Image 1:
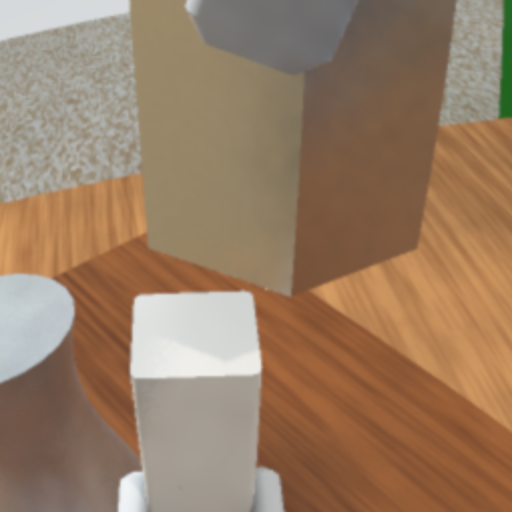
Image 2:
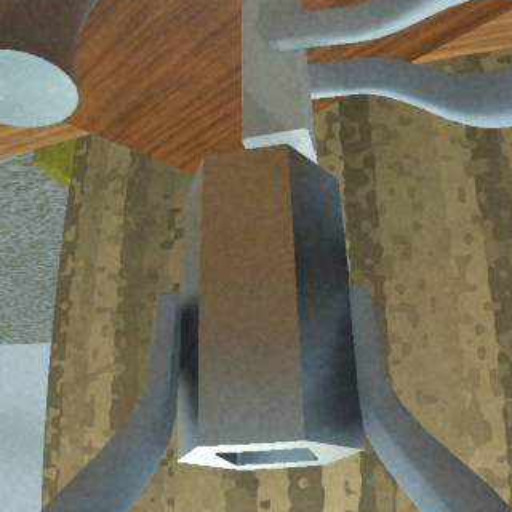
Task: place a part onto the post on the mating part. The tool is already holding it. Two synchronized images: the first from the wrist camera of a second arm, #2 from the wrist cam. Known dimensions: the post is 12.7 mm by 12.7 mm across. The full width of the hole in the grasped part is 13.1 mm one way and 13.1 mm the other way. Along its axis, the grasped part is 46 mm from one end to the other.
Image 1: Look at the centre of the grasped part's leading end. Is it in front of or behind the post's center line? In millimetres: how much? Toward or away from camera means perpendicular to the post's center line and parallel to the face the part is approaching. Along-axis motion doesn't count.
3.2 mm behind
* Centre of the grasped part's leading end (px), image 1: (279, 207)
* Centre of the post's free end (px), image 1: (194, 332)
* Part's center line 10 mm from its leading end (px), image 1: (283, 112)
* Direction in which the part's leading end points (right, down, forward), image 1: [0.03, 0.69, 0.73]
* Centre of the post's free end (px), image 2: (281, 153)
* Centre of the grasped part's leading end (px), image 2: (259, 188)
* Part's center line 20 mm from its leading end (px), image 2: (263, 294)
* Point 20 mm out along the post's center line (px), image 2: (286, 243)
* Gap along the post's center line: 13.2 mm
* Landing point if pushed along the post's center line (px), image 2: (258, 129)
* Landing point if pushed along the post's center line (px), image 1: (273, 313)

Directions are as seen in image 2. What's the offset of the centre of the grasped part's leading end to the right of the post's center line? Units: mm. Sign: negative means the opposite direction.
-4.2

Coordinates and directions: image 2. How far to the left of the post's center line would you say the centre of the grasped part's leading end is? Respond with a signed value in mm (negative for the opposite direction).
4.2
